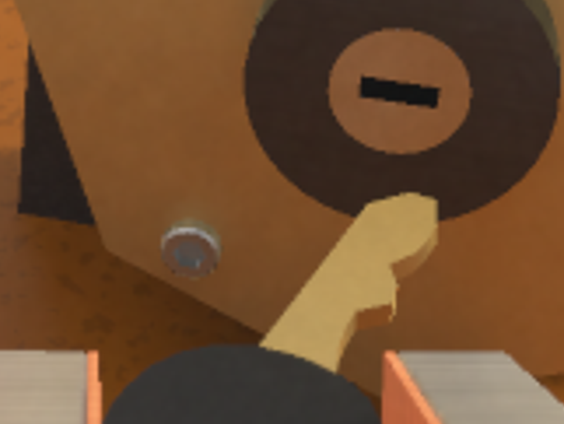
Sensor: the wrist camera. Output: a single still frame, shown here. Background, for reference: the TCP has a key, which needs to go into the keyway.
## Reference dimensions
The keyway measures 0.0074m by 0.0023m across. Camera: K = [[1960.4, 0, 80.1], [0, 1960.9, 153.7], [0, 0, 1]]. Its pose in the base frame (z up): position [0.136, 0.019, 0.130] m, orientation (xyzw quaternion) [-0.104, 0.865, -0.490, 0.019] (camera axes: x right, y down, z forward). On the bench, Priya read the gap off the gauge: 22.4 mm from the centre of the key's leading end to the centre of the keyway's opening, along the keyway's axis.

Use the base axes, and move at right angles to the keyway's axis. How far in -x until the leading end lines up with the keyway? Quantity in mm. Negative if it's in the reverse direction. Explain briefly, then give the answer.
Move right ≈ -3.1 mm, along [-1.00, 0.00, 0.06]
Move away from the camera ≈ 1.7 mm, along [-0.06, 0.00, -1.00]
x: -3.1 × -1.0 + 1.7 × -0.06 = 3.0 mm
Answer: -3.0
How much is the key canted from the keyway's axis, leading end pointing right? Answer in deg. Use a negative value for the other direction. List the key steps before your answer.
Leading end at [422, 205]
20 mm back along its center line: [318, 348]
If it were straight, that would be at [408, 346]
The difference has a component of 89.7 px left
At about 13.47 px/mm, that's 89.7 / 13.47 = 6.7 mm
Its rear end leans asin(6.7 / 20) = 20° that way, so its leading end points right
Answer: 20
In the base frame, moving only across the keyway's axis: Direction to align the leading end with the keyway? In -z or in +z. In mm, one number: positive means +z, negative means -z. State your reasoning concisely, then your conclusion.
Move right ≈ -3.1 mm, along [-1.00, 0.00, 0.06]
Move away from the camera ≈ 1.7 mm, along [-0.06, 0.00, -1.00]
z: -3.1 × 0.06 + 1.7 × -1.0 = -1.9 mm
Answer: -1.9
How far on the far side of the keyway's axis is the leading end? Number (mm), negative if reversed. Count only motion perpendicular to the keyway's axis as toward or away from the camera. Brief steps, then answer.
Leading end at [422, 205], keyway at [399, 92]
Gap along the axis ≈ 22.4 mm
Pushed straight in, it lands at [434, 79]
Its miss has a component of 15.9 px toward the camera
Scale that way ≈ 9.51 px/mm
Offset = 15.9 / 9.51 = 1.7 mm
Answer: -1.7
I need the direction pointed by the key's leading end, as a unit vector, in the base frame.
[-0.33, -0.94, 0.13]
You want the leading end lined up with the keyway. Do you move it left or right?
left
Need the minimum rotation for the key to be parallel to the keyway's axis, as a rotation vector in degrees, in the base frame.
[7, 0, 19]
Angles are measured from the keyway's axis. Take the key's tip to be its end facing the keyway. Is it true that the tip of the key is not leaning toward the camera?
No
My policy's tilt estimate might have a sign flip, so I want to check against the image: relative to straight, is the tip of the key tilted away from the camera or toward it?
The tip is tilted toward the camera.
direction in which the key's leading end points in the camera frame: [0.51, -0.52, 0.68]
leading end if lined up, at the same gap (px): [382, 218]
